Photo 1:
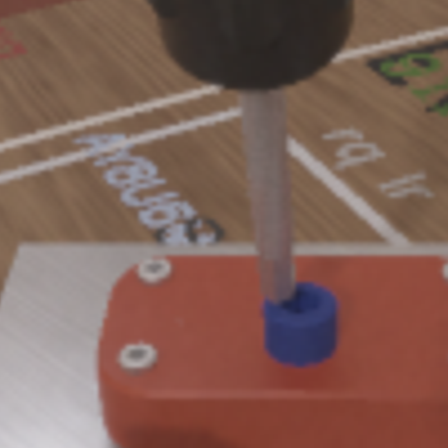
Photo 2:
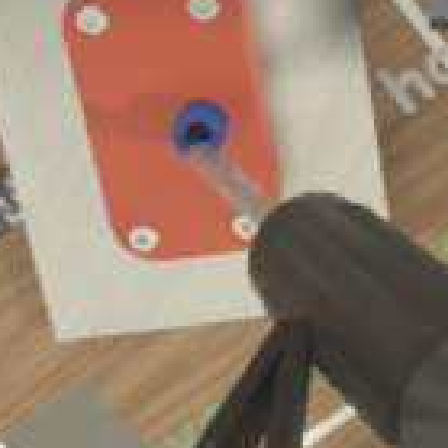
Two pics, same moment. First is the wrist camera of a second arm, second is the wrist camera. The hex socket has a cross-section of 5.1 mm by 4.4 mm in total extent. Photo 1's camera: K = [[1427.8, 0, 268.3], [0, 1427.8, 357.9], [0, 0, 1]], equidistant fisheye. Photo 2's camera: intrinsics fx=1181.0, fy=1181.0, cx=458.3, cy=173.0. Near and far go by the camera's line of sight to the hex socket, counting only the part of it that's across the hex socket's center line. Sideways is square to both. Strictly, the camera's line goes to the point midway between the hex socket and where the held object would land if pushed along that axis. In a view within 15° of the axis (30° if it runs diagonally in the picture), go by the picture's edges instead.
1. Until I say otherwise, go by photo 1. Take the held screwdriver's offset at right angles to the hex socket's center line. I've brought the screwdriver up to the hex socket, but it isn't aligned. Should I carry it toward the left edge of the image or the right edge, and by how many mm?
The right edge, 2.5 mm
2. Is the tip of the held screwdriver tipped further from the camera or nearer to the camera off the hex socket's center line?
further
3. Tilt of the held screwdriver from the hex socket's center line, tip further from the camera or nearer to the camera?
further
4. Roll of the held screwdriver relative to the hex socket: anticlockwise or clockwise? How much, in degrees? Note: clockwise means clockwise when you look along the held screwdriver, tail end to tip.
Hard to tell from this view: probably between 15° clockwise and 14° anticlockwise. I'd look again from closer, or from another side.
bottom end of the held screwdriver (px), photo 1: [278, 288]
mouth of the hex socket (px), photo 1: [300, 301]
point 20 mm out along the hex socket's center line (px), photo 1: [297, 150]
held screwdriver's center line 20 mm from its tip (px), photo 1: [270, 193]
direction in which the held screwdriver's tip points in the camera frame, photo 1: [0.05, 0.44, 0.89]
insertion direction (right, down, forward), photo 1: [0.03, 0.79, 0.61]
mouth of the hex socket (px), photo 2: [197, 135]
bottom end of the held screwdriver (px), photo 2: [199, 154]
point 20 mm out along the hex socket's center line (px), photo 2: [176, 182]
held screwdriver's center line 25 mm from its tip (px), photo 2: [250, 200]
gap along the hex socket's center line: 1.9 mm
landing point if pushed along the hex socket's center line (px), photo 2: [201, 150]
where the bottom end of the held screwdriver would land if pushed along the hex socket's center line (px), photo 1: [278, 301]
